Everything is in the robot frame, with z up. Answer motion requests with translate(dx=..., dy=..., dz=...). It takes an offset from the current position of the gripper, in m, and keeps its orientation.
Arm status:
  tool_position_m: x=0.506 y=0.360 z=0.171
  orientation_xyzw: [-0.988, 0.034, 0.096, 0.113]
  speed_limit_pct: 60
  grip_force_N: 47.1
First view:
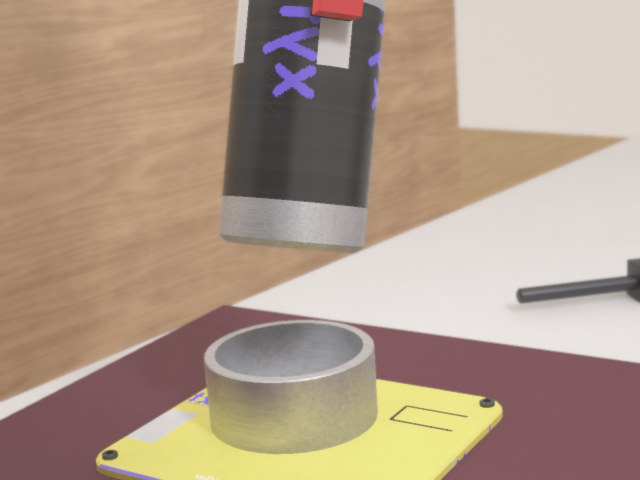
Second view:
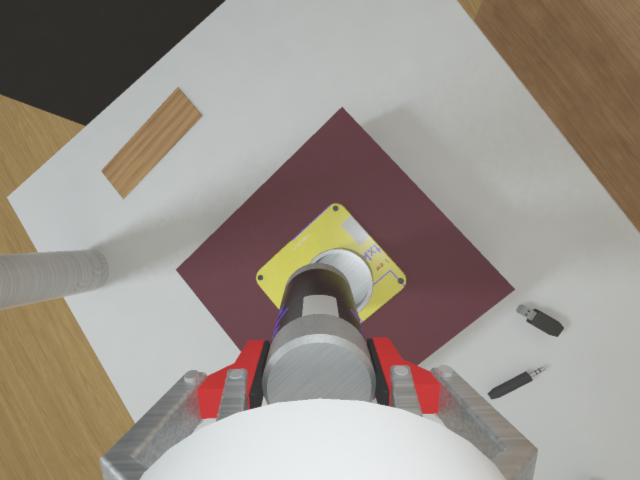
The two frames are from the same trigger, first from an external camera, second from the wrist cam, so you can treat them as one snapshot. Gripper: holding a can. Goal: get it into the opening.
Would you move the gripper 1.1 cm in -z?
translate(dx=0.000, dy=0.000, dz=-0.011)
